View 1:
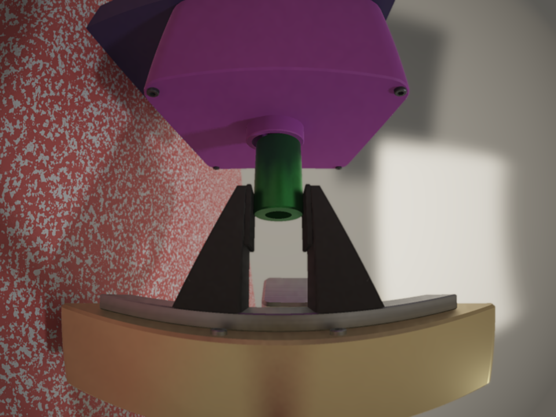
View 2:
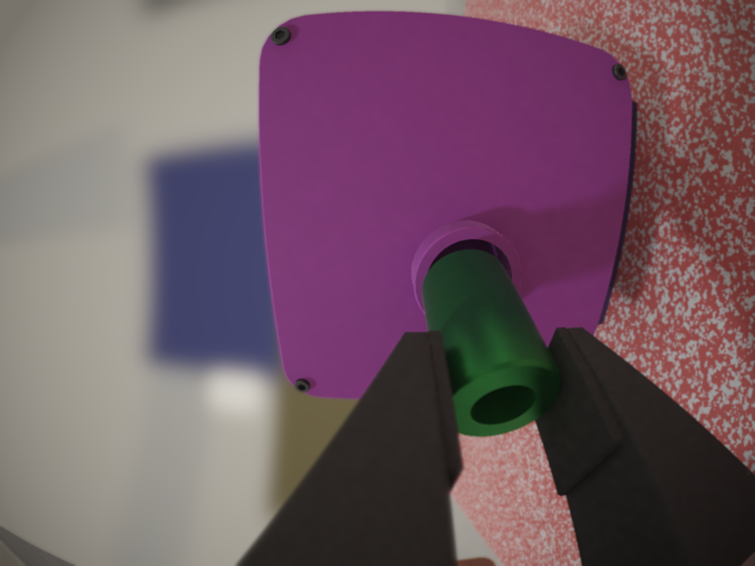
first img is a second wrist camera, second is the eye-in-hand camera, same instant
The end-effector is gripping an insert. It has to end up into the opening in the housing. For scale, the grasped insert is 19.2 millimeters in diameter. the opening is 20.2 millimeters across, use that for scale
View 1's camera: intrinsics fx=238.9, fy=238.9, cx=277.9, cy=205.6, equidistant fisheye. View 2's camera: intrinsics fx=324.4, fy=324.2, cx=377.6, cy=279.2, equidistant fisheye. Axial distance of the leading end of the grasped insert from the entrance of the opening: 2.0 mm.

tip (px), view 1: (278, 146)
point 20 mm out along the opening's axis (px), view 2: (497, 328)
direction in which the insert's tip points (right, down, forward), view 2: [0.02, -0.54, 0.84]
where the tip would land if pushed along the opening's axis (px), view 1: (278, 142)
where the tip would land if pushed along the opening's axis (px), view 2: (463, 285)
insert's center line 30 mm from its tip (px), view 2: (502, 402)
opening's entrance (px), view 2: (470, 282)
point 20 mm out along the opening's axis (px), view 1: (274, 187)
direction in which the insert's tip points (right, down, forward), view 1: [0.00, -0.95, 0.32]

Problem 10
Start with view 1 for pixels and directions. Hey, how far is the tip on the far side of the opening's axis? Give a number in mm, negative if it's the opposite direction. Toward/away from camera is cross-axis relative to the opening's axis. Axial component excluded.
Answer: -1

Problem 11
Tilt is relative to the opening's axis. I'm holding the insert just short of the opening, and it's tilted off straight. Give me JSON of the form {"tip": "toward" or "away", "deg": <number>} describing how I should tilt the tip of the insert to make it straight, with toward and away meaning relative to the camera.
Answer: {"tip": "toward", "deg": 11.0}

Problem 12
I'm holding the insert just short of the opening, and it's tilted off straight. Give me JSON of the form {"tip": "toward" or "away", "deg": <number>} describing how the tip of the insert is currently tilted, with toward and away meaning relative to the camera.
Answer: {"tip": "away", "deg": 11.0}
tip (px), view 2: (465, 288)
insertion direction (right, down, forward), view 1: [0.00, -0.99, 0.14]
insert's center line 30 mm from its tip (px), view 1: (278, 213)
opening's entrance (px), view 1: (274, 142)

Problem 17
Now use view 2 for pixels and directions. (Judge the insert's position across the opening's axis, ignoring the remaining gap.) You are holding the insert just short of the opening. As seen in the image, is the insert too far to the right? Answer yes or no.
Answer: No

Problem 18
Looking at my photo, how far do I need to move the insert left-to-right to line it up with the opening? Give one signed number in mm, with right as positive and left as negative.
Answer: +1 mm
